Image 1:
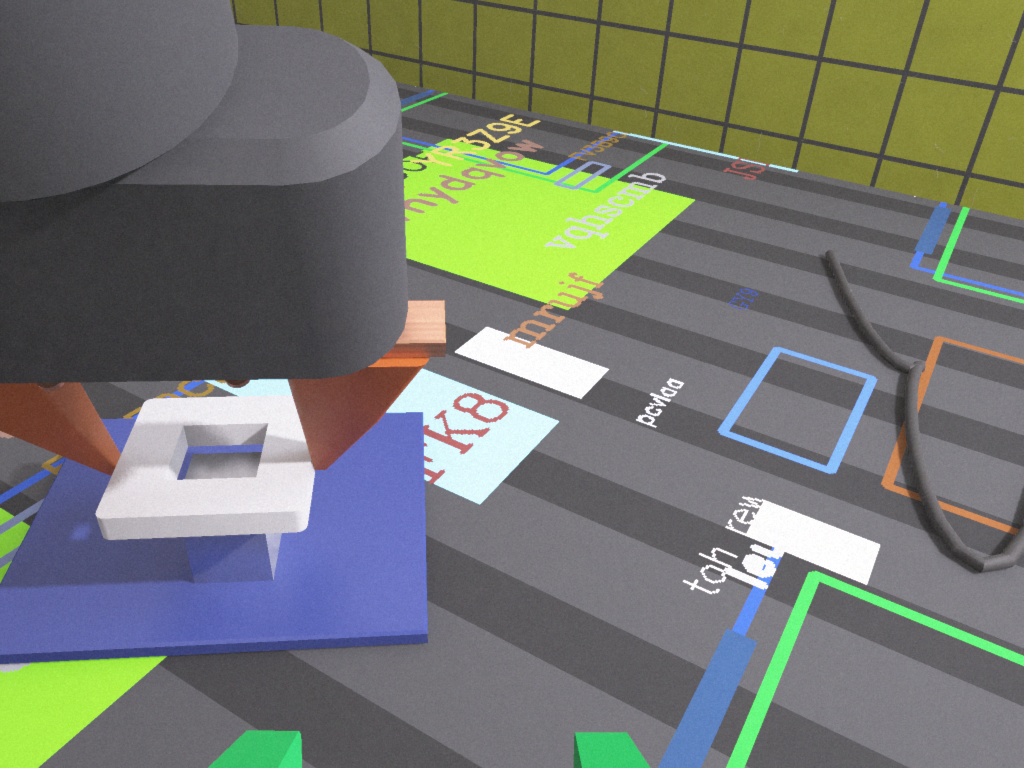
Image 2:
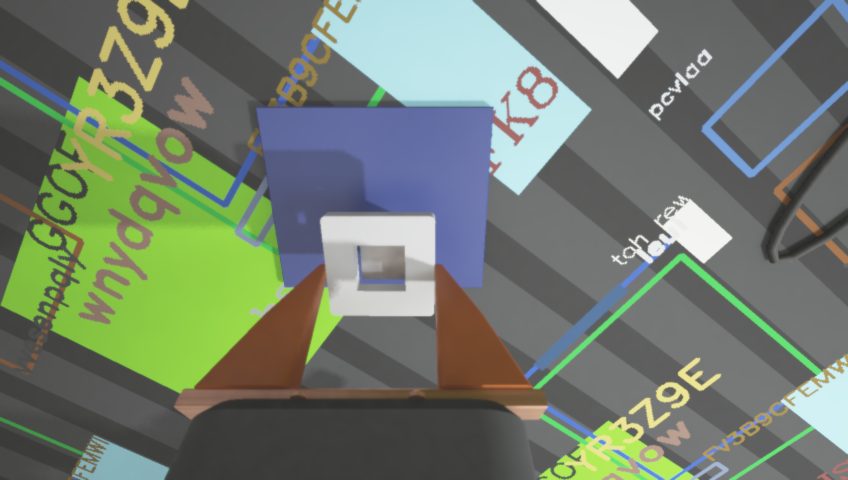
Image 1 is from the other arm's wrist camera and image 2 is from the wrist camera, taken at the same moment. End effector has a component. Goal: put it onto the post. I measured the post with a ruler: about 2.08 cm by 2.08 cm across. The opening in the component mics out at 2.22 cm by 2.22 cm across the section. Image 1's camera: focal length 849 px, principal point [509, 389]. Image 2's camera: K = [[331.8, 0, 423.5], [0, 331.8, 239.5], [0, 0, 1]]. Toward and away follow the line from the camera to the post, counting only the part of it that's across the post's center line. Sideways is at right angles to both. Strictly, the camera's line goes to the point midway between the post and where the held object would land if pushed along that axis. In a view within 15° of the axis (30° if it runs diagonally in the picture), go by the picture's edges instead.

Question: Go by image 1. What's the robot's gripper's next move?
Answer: It's lined up and straight, so push it straight on.
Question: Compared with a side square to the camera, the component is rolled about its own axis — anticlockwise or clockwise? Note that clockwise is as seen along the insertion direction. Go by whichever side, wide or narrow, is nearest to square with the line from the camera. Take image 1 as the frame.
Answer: clockwise
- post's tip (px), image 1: [225, 477]
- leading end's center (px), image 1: [222, 471]
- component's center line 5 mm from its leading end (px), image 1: [219, 456]
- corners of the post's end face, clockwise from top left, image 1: [193, 453], [271, 451], [260, 503], [175, 506]
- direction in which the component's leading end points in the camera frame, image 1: [-0.04, 0.82, 0.57]
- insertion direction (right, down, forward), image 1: [-0.04, 0.82, 0.57]
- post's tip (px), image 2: [383, 259]
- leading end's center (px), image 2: [382, 262]
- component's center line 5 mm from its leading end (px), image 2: [380, 266]
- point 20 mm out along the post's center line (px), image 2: [377, 278]
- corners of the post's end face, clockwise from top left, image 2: [359, 238], [405, 238], [406, 279], [362, 279]
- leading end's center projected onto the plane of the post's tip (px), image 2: [382, 260]
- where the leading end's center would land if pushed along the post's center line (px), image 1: [224, 478]
